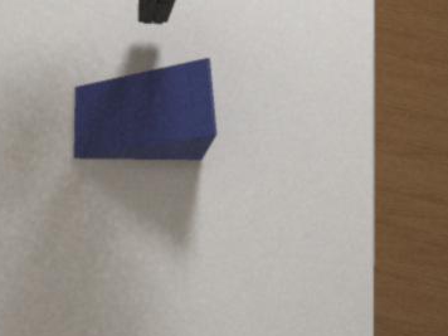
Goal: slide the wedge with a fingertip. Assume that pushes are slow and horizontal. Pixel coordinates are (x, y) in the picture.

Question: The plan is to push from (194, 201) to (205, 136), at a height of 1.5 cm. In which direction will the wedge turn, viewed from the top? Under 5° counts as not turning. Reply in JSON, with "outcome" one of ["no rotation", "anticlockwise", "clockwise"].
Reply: {"outcome": "anticlockwise"}
